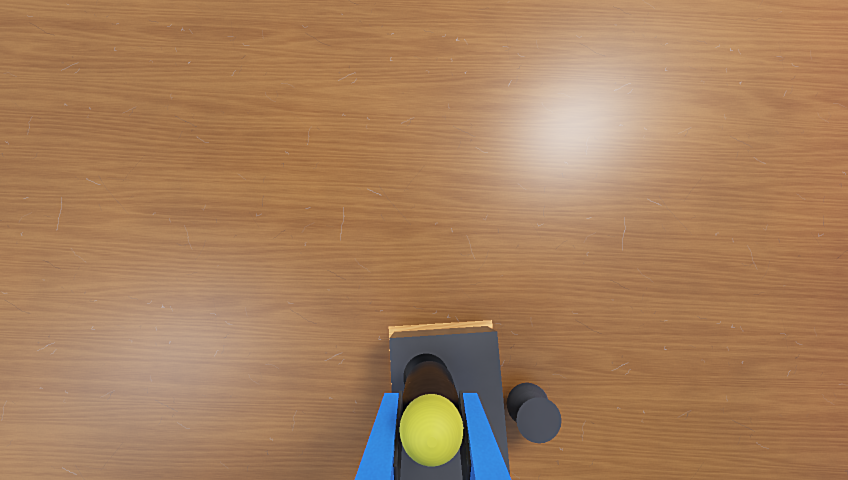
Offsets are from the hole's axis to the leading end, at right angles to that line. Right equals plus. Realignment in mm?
-1.5 mm
